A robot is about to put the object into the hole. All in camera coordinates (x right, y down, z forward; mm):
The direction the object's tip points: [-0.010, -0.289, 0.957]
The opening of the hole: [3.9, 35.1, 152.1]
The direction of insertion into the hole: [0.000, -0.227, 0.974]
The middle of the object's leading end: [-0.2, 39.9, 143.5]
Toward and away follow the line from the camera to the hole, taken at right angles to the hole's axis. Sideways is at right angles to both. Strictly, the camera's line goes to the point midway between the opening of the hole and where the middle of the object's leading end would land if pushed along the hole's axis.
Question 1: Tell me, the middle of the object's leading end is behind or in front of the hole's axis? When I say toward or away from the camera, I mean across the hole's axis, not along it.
behind
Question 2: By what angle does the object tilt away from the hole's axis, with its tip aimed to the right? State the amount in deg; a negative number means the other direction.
0
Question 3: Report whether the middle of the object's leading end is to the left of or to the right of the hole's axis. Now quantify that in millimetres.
4.1 mm left
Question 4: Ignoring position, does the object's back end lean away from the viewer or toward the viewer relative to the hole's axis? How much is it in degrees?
4° away
